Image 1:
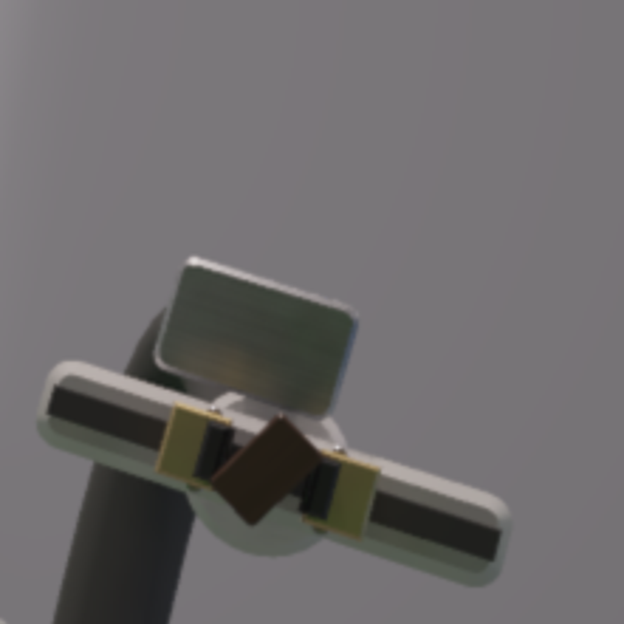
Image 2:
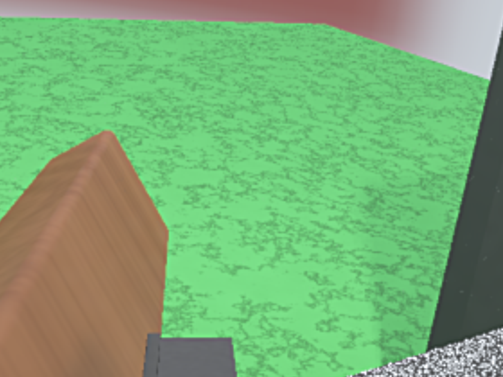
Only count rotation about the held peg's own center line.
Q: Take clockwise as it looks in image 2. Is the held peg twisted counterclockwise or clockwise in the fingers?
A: counterclockwise
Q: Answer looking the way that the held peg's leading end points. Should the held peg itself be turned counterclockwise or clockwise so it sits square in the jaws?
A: clockwise
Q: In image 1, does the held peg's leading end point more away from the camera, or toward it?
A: toward
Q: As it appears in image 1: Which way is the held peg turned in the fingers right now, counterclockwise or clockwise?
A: clockwise
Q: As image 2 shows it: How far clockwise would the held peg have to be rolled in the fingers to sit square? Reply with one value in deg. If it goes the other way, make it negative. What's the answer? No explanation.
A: 29
